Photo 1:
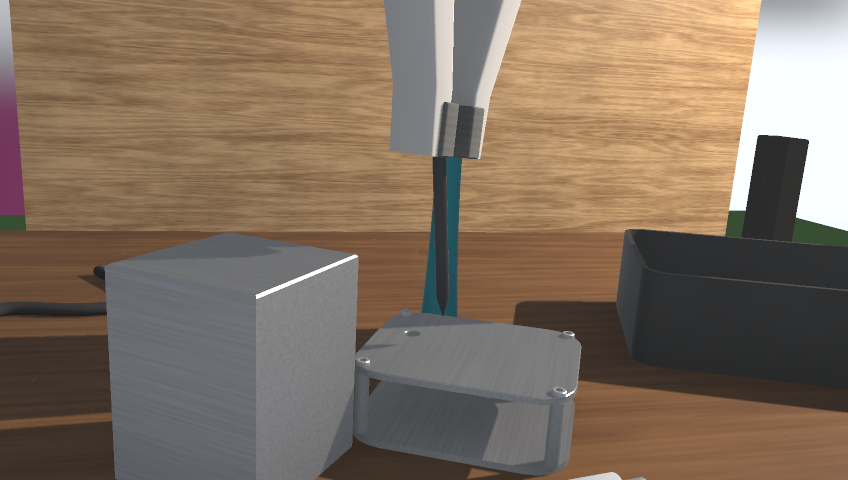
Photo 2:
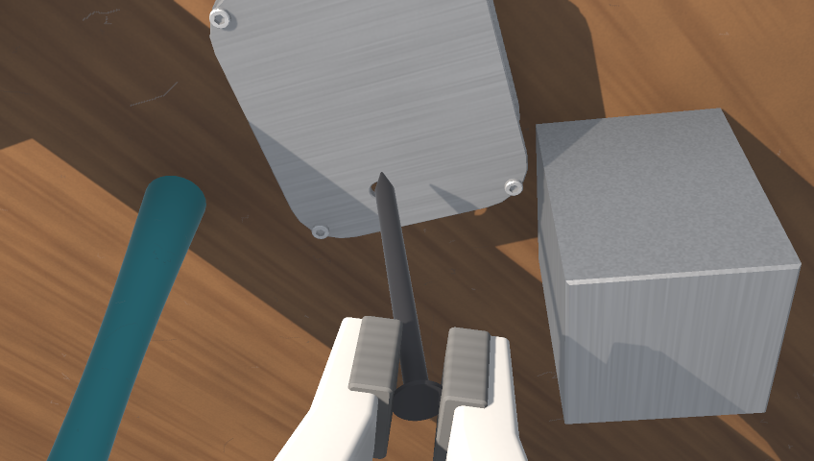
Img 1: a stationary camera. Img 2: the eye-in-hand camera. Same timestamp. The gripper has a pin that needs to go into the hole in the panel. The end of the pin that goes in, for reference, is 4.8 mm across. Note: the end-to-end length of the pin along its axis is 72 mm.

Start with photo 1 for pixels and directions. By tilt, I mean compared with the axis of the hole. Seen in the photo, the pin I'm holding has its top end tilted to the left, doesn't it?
Yes

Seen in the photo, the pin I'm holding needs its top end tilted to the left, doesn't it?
No

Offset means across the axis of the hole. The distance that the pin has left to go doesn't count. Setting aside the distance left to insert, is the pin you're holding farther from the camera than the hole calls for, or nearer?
Nearer

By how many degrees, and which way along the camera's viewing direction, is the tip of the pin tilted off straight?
6° away from the camera

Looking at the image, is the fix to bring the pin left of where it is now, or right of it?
The fix is to bring it left.

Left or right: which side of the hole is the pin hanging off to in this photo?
right
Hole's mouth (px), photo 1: (412, 333)
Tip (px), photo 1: (443, 315)
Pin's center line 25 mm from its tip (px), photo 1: (441, 252)
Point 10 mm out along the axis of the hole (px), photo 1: (413, 308)
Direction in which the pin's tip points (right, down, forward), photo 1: [0.03, 0.94, 0.33]
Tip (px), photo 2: (381, 173)
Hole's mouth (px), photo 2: (381, 191)
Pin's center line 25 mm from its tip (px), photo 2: (392, 238)
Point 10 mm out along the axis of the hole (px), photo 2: (379, 214)
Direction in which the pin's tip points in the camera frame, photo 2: [-0.12, -0.64, 0.76]
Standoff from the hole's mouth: 10.6 mm
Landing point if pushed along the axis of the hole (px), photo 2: (383, 149)
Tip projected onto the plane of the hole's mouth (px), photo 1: (441, 342)
